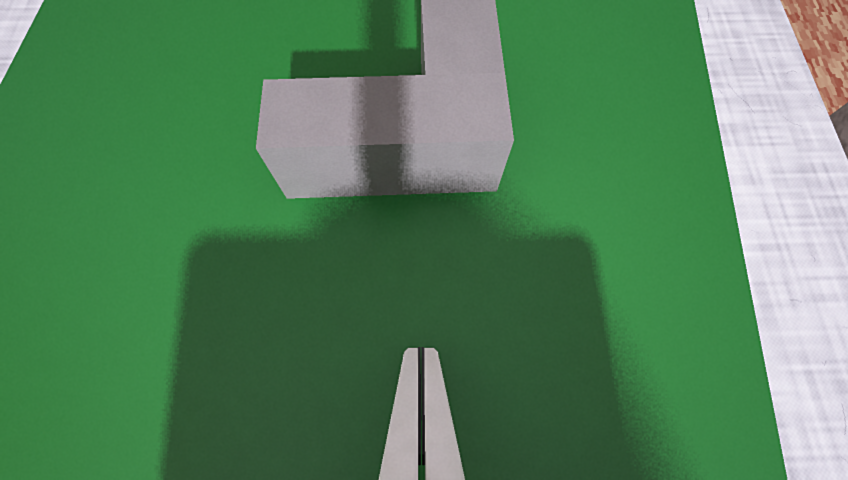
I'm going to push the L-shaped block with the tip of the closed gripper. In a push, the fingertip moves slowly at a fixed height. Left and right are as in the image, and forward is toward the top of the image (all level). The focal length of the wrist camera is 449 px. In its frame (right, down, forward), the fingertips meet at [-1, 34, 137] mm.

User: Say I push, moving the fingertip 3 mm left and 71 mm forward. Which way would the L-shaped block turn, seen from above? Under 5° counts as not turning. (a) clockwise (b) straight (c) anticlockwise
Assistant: b

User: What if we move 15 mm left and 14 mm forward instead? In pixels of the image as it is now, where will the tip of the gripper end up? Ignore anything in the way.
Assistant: [372, 306]

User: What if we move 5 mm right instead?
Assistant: [437, 353]
